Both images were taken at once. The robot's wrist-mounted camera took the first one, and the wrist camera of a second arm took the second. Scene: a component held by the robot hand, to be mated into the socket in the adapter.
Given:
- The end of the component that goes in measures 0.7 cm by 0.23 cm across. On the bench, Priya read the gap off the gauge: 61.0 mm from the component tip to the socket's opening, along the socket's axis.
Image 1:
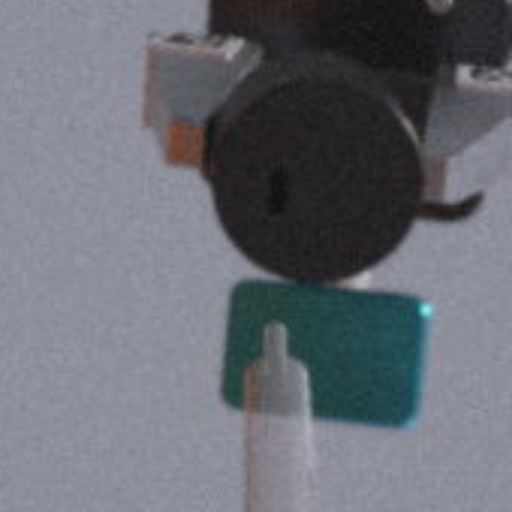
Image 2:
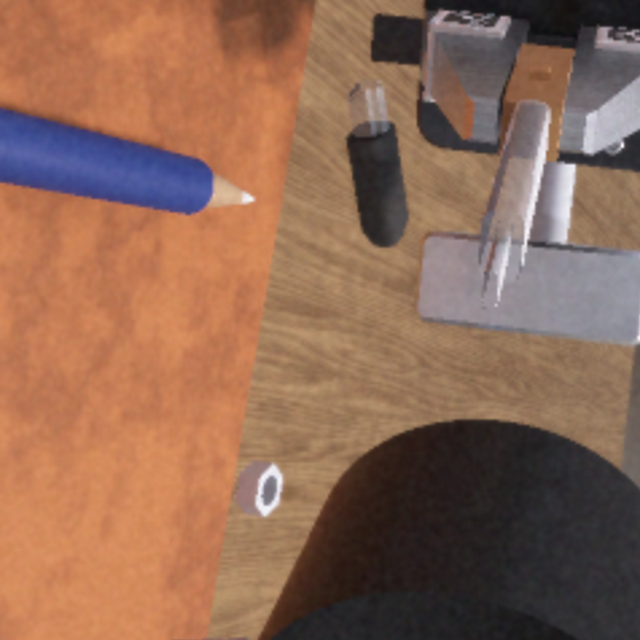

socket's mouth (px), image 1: [278, 191]
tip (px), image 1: [274, 345]
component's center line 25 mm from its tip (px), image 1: [279, 476]
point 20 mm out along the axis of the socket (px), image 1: [283, 230]
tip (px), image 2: [490, 291]
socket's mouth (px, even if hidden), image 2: [426, 560]
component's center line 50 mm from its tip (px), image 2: [526, 144]
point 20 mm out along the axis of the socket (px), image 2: [462, 449]
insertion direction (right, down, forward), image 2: [-0.19, 0.34, -0.92]
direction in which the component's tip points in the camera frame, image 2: [-0.18, 0.48, -0.86]
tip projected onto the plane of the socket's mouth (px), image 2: [397, 547]
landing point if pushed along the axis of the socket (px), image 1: [260, 197]

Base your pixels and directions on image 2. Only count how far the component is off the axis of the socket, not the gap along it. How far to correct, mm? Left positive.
-3.0 mm

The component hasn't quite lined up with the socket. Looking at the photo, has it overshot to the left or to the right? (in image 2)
It has overshot to the left.

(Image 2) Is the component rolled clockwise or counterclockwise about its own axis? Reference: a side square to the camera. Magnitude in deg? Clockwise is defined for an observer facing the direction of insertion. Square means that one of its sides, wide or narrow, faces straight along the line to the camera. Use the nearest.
clockwise, 7.8°

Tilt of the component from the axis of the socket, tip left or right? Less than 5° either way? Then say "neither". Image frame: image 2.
neither

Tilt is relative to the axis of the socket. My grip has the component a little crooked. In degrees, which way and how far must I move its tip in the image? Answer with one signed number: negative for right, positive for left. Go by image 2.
3.0°

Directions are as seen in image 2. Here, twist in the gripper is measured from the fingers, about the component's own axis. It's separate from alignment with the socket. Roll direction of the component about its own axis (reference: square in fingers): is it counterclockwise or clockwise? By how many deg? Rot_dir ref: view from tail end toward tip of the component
0.0°

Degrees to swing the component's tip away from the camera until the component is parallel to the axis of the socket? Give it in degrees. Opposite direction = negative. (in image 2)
-8.0

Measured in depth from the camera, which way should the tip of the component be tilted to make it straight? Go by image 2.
Toward the camera

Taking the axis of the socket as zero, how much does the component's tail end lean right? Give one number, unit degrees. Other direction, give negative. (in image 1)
-2.1
